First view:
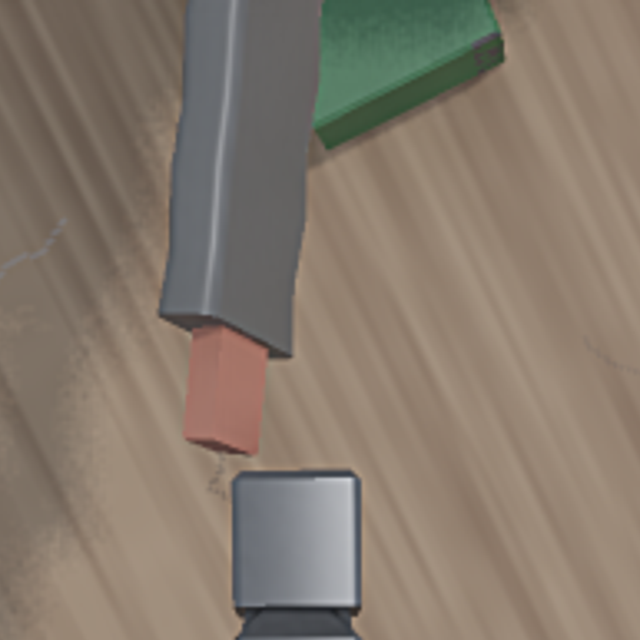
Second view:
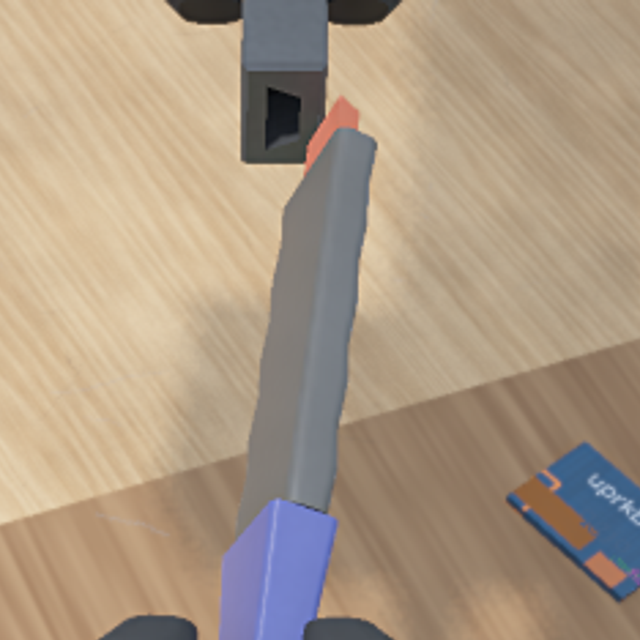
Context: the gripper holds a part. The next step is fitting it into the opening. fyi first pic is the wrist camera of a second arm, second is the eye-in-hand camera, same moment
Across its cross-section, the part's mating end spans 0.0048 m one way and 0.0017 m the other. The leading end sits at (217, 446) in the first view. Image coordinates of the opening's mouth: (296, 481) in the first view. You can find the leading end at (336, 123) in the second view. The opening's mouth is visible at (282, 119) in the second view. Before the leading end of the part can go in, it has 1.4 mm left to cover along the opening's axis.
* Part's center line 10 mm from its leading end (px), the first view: (239, 211)
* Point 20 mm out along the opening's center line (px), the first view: (289, 10)
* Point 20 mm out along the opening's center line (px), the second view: (281, 372)
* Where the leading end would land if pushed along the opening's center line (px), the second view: (336, 106)
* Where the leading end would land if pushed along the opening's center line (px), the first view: (217, 479)

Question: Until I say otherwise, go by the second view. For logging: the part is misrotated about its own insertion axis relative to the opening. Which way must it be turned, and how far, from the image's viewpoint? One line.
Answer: counterclockwise 23 degrees

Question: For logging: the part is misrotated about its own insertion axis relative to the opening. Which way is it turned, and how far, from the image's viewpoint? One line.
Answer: clockwise 23 degrees

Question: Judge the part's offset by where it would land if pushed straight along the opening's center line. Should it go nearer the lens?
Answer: No

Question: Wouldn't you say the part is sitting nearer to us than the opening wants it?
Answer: Yes

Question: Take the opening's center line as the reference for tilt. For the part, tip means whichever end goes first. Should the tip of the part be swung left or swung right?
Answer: It should be swung left.

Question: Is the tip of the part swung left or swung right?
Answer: It's swung right.

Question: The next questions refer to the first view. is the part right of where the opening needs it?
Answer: no
